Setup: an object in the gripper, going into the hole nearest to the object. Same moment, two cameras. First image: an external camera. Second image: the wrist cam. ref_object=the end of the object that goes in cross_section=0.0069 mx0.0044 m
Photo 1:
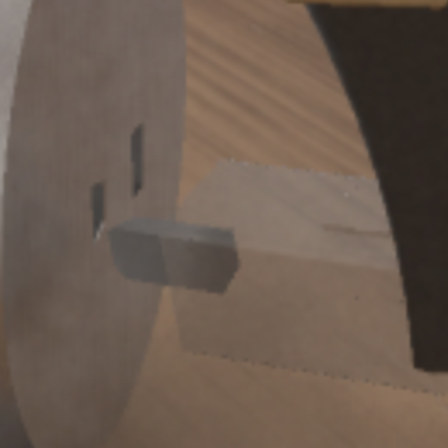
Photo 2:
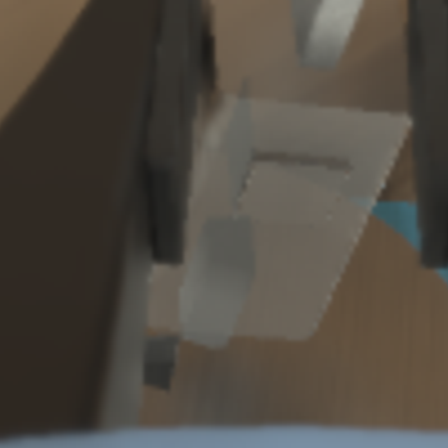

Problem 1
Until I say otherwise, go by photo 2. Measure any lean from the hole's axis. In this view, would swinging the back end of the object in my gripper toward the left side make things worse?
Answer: No

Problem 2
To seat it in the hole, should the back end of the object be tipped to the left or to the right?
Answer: left

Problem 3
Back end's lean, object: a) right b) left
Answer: a

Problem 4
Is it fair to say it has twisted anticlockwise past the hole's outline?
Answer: Yes

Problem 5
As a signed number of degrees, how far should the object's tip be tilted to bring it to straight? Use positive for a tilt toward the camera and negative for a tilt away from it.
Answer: +7°

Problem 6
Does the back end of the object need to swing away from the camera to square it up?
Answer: Yes

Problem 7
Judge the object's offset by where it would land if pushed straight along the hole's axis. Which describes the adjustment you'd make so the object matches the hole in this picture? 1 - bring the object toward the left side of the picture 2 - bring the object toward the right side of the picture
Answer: 1

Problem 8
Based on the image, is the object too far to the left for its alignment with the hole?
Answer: No

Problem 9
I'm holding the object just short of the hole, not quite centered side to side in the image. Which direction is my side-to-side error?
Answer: Rightward.

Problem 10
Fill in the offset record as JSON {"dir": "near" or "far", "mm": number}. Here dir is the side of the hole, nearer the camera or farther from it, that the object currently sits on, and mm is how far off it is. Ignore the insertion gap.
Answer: {"dir": "far", "mm": 1.0}

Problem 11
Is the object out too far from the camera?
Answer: Yes
